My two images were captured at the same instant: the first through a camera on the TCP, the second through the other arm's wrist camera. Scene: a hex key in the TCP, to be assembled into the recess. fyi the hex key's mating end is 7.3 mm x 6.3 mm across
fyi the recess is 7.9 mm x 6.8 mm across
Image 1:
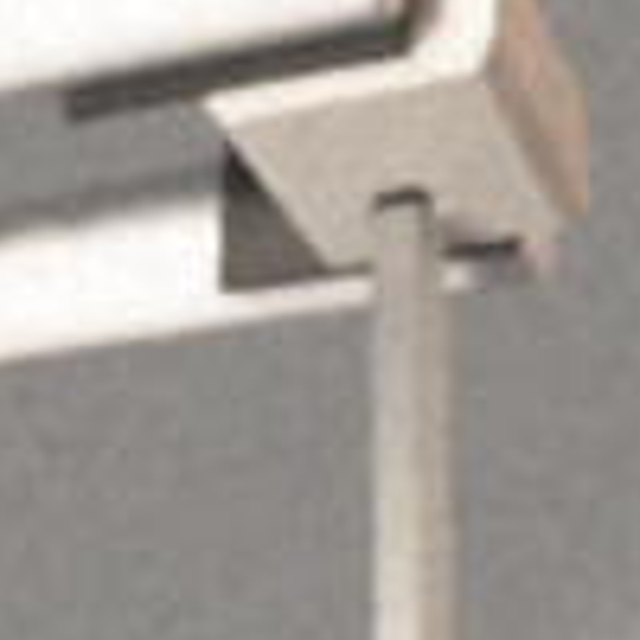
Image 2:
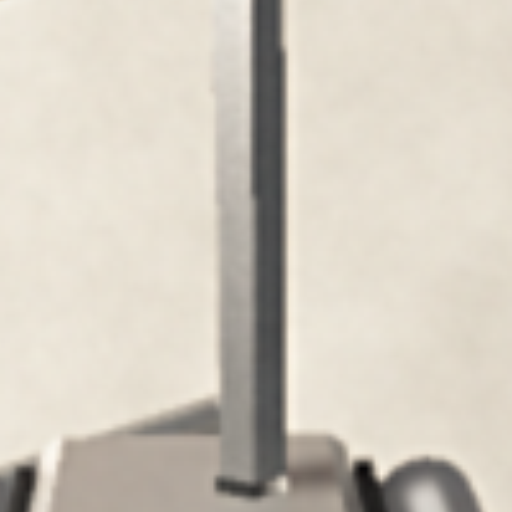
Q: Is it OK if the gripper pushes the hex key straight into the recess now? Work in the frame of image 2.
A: Yes. It's lined up and straight, so push it straight in.
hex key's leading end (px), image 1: x=407, y=219
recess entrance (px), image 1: x=407, y=207
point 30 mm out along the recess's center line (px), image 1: x=408, y=501
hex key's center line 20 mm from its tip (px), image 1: x=409, y=410
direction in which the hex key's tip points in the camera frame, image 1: [0.00, -0.91, 0.42]
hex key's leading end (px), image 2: x=253, y=472
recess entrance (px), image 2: x=250, y=483
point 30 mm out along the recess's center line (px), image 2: x=248, y=177
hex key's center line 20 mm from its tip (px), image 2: x=251, y=272
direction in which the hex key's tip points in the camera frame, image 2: [0.02, 0.96, 0.26]
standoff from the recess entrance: 0.0011 m
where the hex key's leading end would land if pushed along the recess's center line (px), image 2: x=253, y=483
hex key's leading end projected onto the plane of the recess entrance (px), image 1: x=407, y=209
